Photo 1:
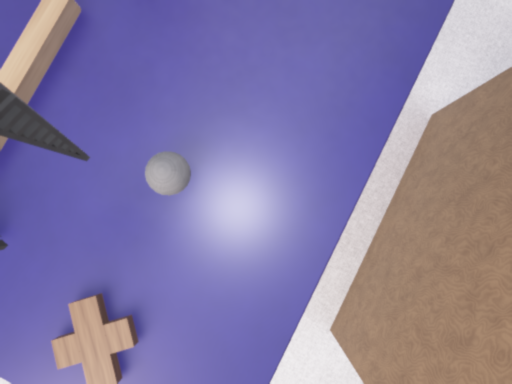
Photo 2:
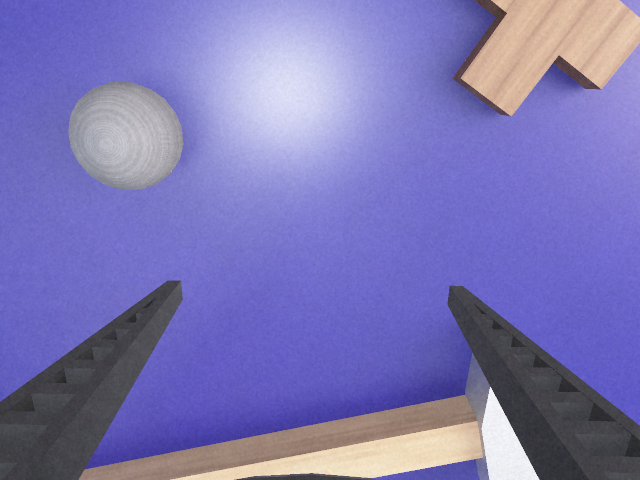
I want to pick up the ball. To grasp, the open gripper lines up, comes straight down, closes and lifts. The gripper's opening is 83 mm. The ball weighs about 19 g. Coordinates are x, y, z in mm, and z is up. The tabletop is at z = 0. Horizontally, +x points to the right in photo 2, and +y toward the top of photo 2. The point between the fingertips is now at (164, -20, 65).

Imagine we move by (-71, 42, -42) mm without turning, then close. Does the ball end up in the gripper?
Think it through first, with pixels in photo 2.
Open fingertips: (10, 136) and (236, 141)
Their height above the table: 23 mm
Way in: clear.
The fingers overlap it by 16 mm from their tips.
Width at the pads: 37 mm
Once gripped, the pads press on it about 10° from head-on.
Weight: about 19 g
Center of mass: (128, 137), 0 mm horizontally from the middle of where it's gripped
The pads can hold that.
Answer: Yes.

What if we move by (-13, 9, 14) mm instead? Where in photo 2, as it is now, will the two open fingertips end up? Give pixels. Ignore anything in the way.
(114, 281) and (416, 286)

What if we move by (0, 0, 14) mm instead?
(167, 311) and (461, 316)

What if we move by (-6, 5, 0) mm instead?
(159, 274) and (429, 280)
